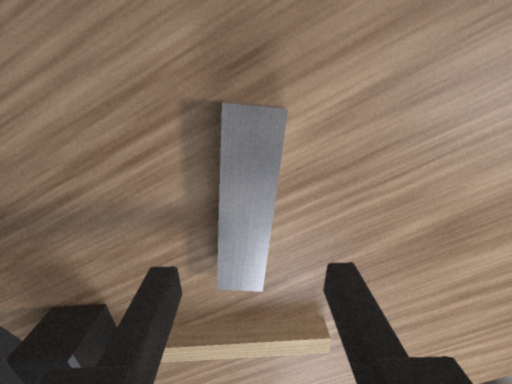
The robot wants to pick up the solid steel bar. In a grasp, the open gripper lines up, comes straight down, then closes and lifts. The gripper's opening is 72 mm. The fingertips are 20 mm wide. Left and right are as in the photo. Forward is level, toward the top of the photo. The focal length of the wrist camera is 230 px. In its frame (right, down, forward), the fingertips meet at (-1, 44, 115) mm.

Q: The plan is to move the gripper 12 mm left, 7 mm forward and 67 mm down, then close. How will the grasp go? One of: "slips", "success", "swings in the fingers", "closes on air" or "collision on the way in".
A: success

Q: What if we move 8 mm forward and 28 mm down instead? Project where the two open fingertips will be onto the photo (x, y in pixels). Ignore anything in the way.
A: (191, 234) and (312, 232)

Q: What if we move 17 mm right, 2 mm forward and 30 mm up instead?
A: (203, 336) and (391, 331)

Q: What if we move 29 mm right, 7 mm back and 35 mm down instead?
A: (241, 246) and (350, 244)

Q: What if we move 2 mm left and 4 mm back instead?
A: (178, 286) and (319, 283)

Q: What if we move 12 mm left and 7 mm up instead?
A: (149, 292) and (303, 289)

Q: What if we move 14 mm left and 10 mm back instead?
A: (156, 296) and (295, 292)
